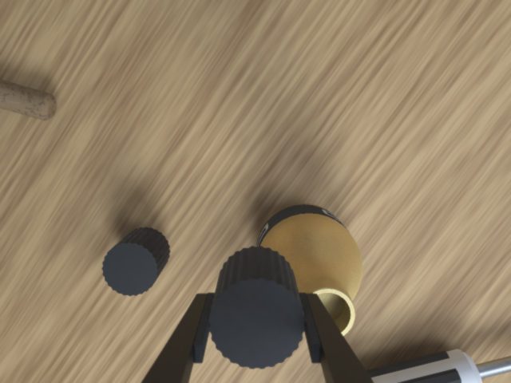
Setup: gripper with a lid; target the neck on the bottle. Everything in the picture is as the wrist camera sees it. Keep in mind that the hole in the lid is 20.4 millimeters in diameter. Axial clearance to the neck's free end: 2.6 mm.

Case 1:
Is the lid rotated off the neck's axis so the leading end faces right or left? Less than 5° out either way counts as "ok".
ok
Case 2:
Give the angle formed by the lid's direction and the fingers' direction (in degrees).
0
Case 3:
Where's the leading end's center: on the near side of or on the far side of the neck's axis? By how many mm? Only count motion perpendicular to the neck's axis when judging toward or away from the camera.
16.2 mm to the near side
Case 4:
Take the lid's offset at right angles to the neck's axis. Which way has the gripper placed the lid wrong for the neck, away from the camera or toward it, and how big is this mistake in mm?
Toward the camera, 16.2 mm.
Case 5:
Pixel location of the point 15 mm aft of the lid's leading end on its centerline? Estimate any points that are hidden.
[256, 302]
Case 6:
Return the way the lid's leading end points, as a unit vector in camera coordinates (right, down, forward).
[0.00, -0.15, 0.99]
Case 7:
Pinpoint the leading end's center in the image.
[256, 283]
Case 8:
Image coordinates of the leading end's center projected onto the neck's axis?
[328, 318]
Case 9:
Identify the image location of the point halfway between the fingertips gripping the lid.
[256, 299]
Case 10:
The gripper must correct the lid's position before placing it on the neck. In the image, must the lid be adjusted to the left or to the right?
To the right
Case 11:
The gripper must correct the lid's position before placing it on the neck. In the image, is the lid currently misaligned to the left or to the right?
To the left
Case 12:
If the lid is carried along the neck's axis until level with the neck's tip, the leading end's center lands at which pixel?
[256, 280]
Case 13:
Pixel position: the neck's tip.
[327, 315]
